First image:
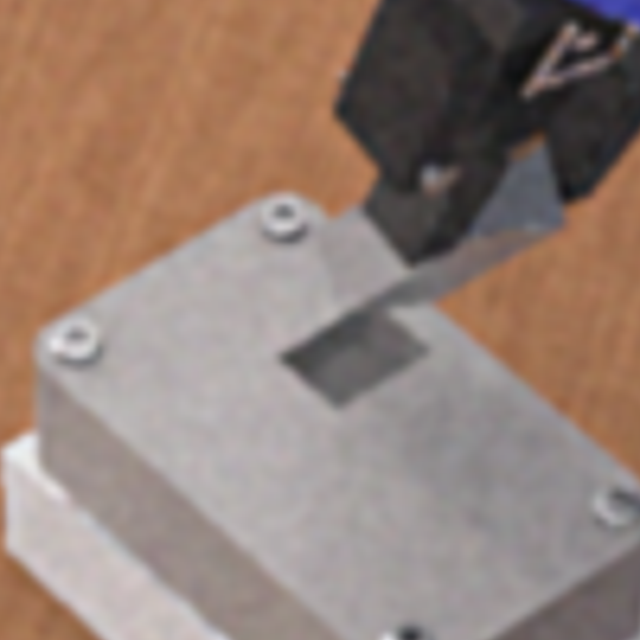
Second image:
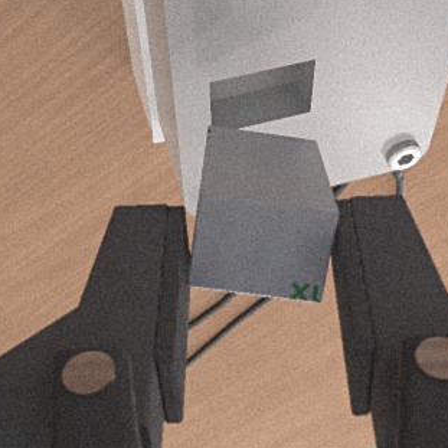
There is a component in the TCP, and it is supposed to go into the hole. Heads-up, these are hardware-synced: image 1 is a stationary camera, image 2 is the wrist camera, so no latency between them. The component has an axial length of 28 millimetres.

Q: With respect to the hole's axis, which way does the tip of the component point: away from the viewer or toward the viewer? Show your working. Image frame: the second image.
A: If it were straight, the component would be seen about 56° from end-on
It's seen about 19° from end-on
Its rear end leans 56 - 19 = 37° toward the viewer, so its tip points away from the viewer
=> Away

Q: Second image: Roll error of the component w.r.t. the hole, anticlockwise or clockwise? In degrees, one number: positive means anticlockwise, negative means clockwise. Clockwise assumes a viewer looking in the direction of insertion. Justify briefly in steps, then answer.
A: Across its tip, its midline runs from [203, 161] to [309, 176]
Matched to the hole, that would run from [202, 174] to [310, 164]
So it's rolled about 14° clockwise
=> -14

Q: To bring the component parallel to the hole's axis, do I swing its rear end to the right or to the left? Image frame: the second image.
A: Right

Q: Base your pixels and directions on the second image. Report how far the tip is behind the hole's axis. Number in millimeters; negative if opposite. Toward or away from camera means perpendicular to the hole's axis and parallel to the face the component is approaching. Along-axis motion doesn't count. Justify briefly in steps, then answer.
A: The second image: tip at [256, 169], hole at [262, 98]
The first image: tip at [373, 268], hole at [354, 354]
Let g be the gap along the axis, d the offset away from the second image's camera, and s the offset to the right in the second image
s ≈ -4.7 mm
In the second image it looks 9.1 mm out along the axis: 0.78 g + 0.63 d + 0.02 s = 9.1
In the first image it looks 1.6 mm across the axis (right is positive): -0.85 d - 0.52 s = 1.6
Solving: g = 11.0 mm, d = 1.0 mm
=> 1.0

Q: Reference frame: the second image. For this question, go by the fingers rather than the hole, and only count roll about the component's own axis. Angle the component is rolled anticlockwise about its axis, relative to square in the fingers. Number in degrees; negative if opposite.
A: -11
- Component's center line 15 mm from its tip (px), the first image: [444, 225]
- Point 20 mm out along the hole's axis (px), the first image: [362, 242]
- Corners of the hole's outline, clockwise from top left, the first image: [275, 357], [371, 298], [433, 351], [337, 411]
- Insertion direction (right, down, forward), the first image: [0.01, 0.57, 0.82]
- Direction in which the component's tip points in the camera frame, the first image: [-0.53, 0.21, 0.82]
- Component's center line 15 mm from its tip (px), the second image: [258, 207]
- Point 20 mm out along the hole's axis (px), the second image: [306, 203]
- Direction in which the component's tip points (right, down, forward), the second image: [-0.03, -0.30, 0.95]
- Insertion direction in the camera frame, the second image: [-0.30, -0.76, 0.58]
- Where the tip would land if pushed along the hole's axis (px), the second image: [235, 113]
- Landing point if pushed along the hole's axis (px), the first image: [368, 329]

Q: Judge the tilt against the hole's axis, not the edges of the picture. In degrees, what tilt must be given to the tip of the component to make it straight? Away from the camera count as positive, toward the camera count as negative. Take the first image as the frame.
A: -17°
